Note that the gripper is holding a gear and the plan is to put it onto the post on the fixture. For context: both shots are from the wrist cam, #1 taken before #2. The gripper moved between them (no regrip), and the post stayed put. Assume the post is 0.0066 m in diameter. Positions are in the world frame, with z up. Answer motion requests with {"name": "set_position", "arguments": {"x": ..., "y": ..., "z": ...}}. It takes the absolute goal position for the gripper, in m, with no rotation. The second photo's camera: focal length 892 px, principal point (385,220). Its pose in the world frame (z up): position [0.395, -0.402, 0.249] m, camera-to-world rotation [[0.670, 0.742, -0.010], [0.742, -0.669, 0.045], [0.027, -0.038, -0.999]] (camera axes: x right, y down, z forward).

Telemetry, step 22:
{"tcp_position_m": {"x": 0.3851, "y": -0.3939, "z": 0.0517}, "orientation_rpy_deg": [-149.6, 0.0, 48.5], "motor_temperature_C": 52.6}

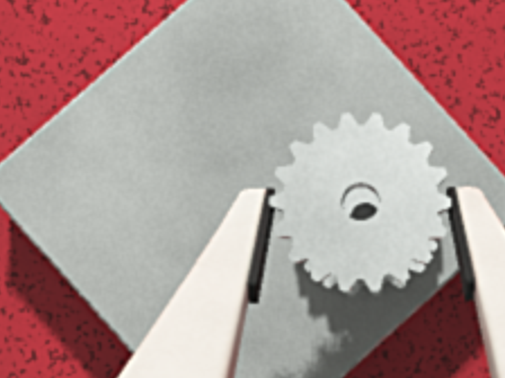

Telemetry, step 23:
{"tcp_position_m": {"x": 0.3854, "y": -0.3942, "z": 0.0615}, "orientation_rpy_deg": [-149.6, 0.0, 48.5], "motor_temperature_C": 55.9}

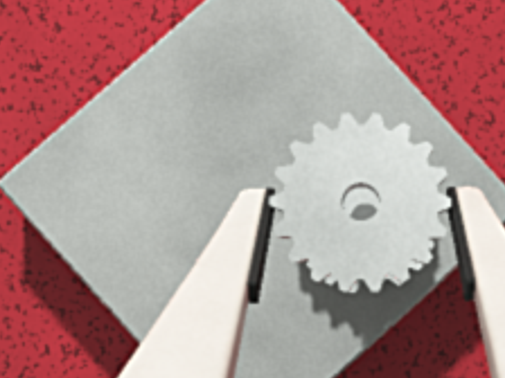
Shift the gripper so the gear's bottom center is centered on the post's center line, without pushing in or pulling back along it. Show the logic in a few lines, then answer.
Now at {"x": 0.3854, "y": -0.3942, "z": 0.0615}
Move by {"x": 0.0020, "y": -0.0006, "z": 0.0000}
x: 0.3854 + 0.0020 = 0.3874
y: -0.3942 - 0.0006 = -0.3948
z: 0.0615 + 0.0000 = 0.0615
Final answer: {"name": "set_position", "arguments": {"x": 0.3874, "y": -0.3948, "z": 0.0615}}

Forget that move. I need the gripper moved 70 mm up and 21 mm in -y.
{"name": "set_position", "arguments": {"x": 0.3854, "y": -0.4152, "z": 0.1315}}

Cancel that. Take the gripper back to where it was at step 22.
{"name": "set_position", "arguments": {"x": 0.3851, "y": -0.3939, "z": 0.0517}}
